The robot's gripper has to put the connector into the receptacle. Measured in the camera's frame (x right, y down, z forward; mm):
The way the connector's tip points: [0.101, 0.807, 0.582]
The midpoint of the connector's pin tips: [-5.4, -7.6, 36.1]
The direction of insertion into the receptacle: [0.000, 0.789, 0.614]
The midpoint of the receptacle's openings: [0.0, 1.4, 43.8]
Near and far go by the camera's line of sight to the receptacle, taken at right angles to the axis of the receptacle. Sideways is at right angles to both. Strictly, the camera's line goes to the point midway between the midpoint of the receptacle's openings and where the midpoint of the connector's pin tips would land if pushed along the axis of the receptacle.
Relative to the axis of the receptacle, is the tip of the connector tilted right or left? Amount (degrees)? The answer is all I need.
6° right
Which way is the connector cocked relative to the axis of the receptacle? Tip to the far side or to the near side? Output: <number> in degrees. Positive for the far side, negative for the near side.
-3
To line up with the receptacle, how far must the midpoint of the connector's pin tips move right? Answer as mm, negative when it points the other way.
5
